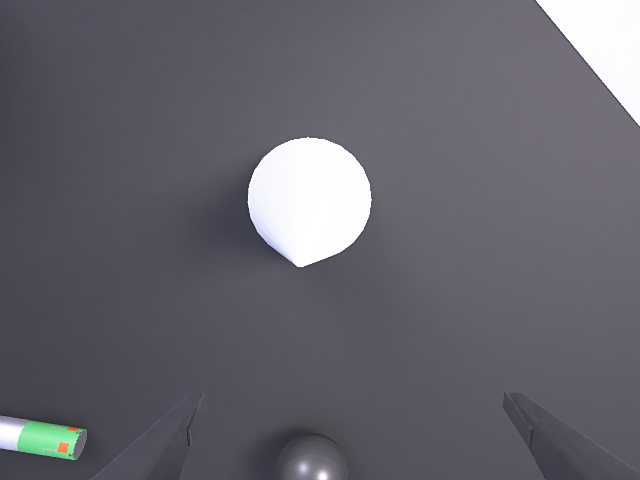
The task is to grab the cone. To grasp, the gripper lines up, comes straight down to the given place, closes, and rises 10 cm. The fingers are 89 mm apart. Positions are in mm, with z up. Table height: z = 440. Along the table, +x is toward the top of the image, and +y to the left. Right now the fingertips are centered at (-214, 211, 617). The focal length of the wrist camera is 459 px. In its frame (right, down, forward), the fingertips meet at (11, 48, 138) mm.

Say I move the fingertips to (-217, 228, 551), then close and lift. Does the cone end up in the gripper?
No.

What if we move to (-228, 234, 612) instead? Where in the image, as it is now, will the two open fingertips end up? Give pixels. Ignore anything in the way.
(143, 429) and (422, 429)

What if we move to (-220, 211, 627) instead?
(200, 436) and (514, 437)
